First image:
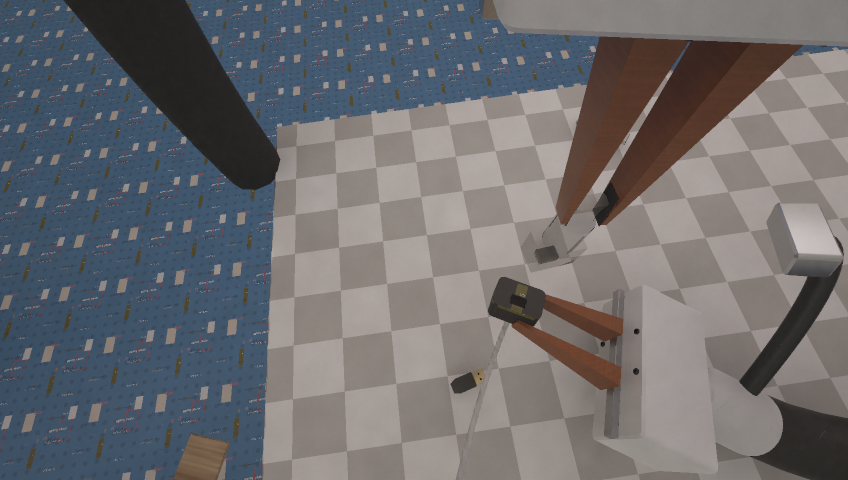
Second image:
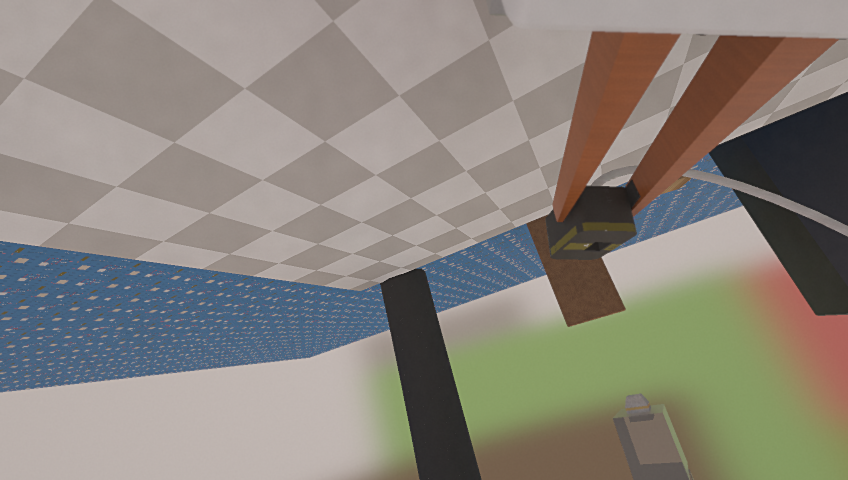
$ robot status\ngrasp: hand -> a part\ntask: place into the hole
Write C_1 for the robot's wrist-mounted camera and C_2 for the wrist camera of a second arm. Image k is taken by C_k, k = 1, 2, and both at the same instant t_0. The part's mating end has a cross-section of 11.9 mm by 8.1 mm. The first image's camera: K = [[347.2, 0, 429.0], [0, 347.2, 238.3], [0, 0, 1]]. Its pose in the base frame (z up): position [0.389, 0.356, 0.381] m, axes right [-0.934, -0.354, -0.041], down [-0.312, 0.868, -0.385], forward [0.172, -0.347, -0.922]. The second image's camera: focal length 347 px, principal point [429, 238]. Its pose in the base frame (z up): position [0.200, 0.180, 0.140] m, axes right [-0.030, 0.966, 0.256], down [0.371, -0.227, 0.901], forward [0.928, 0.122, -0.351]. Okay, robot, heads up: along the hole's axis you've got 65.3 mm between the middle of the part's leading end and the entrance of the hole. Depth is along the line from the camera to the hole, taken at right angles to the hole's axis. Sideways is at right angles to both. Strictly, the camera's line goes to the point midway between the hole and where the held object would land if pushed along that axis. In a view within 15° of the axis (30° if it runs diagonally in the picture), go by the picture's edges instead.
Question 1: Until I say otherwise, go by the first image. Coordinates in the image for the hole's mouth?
[518, 300]

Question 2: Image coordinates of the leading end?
[542, 258]

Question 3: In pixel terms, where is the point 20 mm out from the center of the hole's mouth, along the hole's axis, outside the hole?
[525, 288]

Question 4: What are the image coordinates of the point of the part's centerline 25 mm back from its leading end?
[557, 241]

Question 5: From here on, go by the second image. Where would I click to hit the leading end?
[633, 395]

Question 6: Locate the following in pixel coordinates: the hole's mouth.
[597, 247]

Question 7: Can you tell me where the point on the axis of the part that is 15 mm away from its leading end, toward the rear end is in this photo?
[649, 436]

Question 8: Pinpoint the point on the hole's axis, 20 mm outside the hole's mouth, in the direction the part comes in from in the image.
[605, 287]

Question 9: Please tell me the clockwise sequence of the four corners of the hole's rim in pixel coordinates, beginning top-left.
[583, 251], [595, 242], [613, 242], [599, 251]

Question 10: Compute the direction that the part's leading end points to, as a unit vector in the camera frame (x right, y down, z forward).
[-0.16, -0.90, 0.41]

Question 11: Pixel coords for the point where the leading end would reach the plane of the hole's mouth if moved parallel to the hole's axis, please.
[604, 247]

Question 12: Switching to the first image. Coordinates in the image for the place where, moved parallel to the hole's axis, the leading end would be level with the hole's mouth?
[516, 304]

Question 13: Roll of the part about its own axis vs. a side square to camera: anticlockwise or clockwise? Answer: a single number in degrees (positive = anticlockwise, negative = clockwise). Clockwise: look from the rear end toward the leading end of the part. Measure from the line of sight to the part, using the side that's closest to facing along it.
-33

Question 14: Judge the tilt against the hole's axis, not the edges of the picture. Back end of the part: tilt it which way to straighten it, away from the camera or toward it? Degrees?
Away from the camera, 9°

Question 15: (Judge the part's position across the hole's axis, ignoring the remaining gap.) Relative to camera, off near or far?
Near

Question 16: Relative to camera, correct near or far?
Far

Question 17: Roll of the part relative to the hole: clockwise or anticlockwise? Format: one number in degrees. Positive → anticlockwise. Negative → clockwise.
+37

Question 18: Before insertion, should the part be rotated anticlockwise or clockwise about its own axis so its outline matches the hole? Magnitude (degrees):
37° clockwise

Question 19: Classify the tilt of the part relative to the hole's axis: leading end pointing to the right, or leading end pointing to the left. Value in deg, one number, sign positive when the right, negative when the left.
-5

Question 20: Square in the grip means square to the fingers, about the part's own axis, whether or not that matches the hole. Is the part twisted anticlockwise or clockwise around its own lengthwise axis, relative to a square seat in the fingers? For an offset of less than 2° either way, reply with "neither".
Anticlockwise
